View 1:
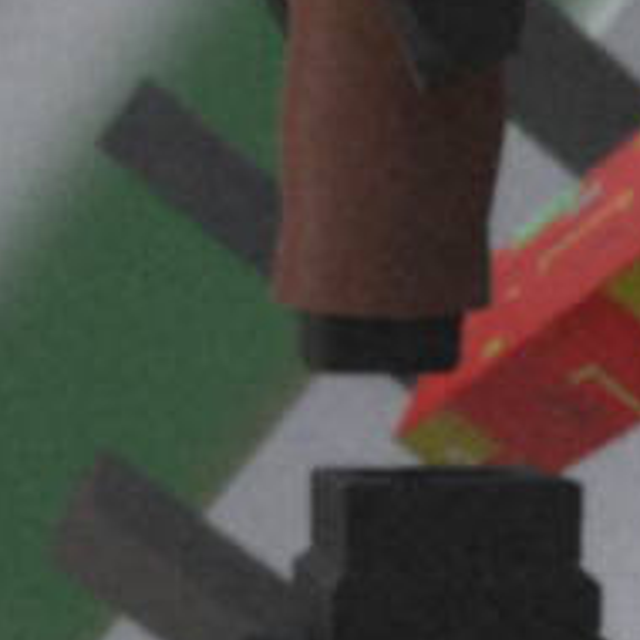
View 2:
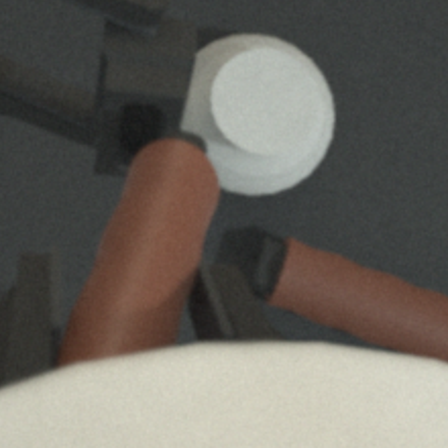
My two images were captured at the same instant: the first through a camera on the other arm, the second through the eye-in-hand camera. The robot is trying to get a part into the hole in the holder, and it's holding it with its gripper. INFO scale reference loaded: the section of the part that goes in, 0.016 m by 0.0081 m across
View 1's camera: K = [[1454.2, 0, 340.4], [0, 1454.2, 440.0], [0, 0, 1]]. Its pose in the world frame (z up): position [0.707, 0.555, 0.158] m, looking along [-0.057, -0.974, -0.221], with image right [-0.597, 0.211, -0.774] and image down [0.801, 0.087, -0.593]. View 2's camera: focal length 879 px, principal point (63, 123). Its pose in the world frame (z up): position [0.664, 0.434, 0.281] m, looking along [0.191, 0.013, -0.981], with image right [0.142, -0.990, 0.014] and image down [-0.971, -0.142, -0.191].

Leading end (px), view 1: (378, 365)
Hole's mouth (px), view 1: (443, 473)
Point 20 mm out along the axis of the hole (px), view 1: (447, 262)
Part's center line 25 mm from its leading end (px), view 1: (394, 108)
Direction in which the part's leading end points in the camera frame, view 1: [-0.05, 0.95, 0.30]
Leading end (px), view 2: (180, 163)
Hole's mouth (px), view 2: (137, 138)
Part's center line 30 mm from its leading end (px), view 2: (137, 290)
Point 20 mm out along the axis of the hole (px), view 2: (132, 216)
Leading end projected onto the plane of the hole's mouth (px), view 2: (181, 125)
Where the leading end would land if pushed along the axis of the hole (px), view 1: (377, 465)

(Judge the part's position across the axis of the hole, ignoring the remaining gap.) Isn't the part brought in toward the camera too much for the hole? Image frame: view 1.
No

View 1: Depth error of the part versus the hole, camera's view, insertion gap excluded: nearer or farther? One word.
farther

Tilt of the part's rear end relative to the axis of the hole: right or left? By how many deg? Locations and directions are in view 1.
Right, 2.8°

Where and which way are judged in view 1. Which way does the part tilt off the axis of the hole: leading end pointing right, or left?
Left

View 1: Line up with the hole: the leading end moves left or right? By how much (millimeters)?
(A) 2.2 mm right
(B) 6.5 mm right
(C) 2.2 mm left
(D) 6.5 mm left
B

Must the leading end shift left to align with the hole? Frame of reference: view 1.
No

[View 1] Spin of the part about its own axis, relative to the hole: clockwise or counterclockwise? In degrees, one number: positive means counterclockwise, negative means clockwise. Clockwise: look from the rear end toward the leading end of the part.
0.0

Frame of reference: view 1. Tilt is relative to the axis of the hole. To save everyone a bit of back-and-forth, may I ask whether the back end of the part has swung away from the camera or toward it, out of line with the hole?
Toward

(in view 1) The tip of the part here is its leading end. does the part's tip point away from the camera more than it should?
yes
